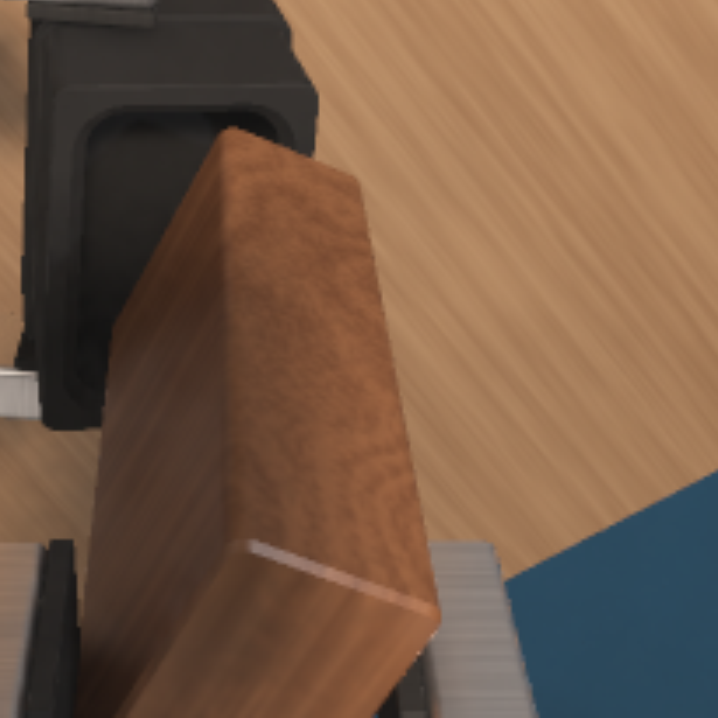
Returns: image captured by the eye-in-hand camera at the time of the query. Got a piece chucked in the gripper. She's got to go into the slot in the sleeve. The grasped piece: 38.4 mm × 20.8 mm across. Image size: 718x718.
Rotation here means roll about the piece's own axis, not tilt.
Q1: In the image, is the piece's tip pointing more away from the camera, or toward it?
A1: away

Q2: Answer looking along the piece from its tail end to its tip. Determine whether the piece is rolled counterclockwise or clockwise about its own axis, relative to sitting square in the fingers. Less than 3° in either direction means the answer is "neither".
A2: clockwise
